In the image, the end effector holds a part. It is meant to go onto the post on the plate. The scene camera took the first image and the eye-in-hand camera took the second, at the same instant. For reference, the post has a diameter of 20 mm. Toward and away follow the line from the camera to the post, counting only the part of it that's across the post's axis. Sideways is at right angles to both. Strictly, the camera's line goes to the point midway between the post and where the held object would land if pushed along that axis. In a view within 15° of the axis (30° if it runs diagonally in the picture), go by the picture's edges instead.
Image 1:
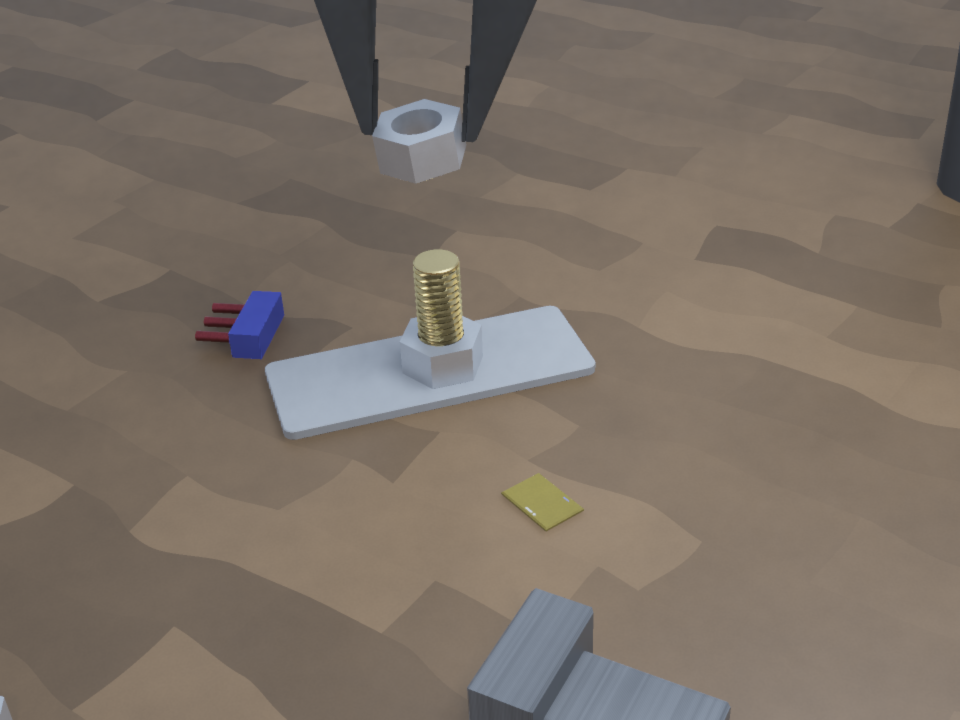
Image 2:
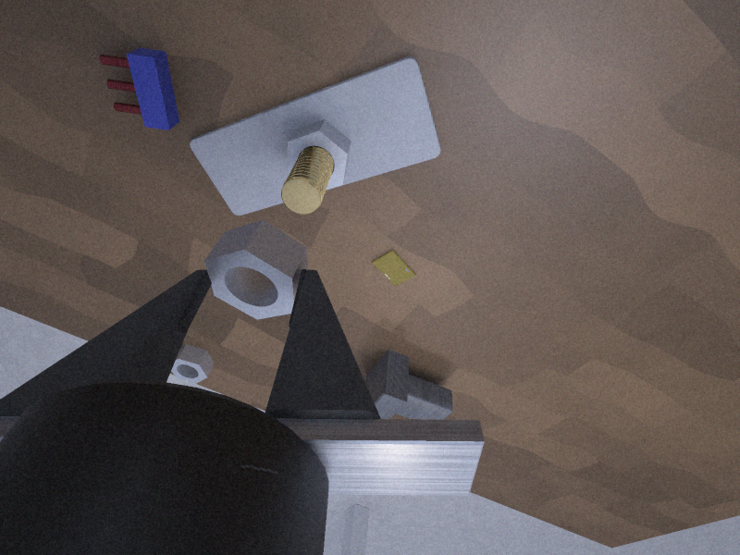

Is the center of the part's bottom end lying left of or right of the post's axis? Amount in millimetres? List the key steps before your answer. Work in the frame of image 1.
Leading end at (423, 159), post at (436, 260)
Gap along the axis ≈ 46.3 mm
Pushed straight on, it lands at (430, 260)
Its miss has a component of 5.2 px left
Scale that way ≈ 2.39 px/mm
Offset = 5.2 / 2.39 = 2.2 mm
=> Left, 2.2 mm

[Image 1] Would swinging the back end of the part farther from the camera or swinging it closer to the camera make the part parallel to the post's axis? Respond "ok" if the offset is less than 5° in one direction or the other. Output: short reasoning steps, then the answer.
If it were straight, the part would be seen about 64° from end-on
It's seen about 61° from end-on
Its back end leans 64 - 61 = 3° closer to the camera, so its leading end points farther from the camera
=> ok

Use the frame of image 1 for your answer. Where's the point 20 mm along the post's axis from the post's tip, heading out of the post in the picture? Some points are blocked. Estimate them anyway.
(433, 218)

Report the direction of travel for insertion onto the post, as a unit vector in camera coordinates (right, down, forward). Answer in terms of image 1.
[0.04, 0.82, 0.57]

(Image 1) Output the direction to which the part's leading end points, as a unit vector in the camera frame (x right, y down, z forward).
[0.14, 0.77, 0.62]

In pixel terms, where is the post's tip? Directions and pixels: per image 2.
(300, 197)

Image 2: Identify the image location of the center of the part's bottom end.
(268, 256)

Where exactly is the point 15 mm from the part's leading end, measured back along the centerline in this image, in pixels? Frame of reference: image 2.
(253, 283)

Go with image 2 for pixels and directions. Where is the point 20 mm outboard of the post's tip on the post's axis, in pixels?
(290, 220)

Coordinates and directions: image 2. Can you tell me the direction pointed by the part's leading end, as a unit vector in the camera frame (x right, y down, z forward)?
[0.21, -0.69, 0.69]

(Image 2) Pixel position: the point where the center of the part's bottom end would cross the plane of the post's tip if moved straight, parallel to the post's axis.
(296, 197)

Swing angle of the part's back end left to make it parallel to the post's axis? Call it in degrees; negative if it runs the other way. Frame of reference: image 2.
-3

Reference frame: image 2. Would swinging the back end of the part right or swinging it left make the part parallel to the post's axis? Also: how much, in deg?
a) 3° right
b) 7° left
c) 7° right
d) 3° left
a
